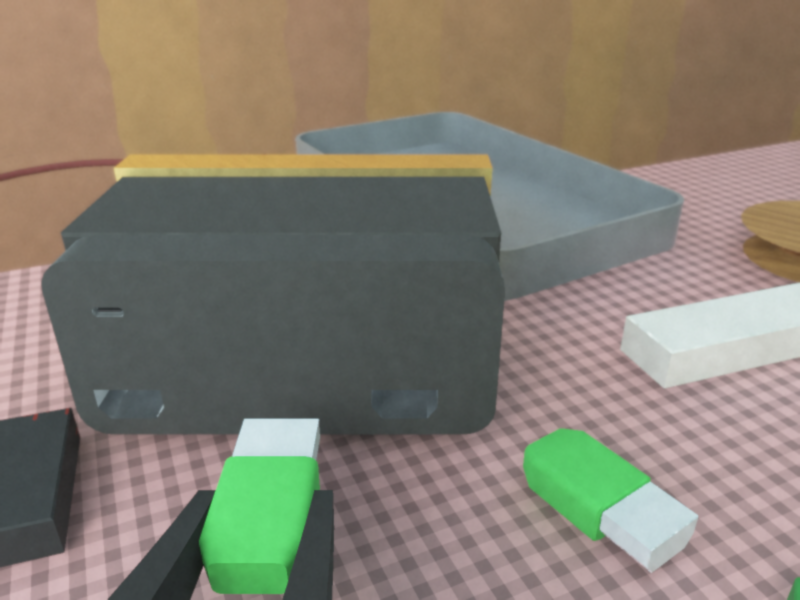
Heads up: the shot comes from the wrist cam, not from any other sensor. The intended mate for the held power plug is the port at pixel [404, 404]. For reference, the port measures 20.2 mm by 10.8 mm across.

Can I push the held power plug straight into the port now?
Not yet. Move the held power plug 0.0334 m right and 0.0044 m away from the camera. Then slide it straight in.
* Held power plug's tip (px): (283, 433)
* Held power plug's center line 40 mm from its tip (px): (254, 554)
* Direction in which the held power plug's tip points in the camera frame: [0.00, -0.48, 0.88]
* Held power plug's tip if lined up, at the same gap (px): (404, 458)
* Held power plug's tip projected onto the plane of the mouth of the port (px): (295, 380)
